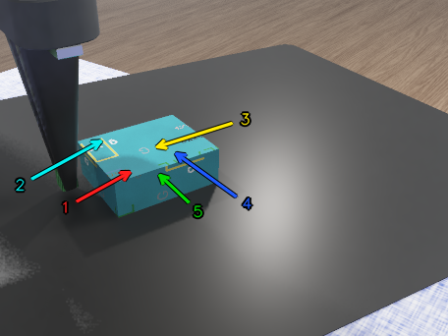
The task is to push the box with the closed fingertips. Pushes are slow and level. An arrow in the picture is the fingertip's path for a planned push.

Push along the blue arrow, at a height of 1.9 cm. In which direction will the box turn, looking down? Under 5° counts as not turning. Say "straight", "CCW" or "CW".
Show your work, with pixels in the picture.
The push goes from (235, 196) to (176, 153).
In the picture, it goes mostly left.
The center of mass is at (147, 161). Projected to the push's height, it's at (147, 156).
The push's line passes above the center of mass.
Pushing left, above the center of mass, turns it counterclockwise.
Answer: CCW
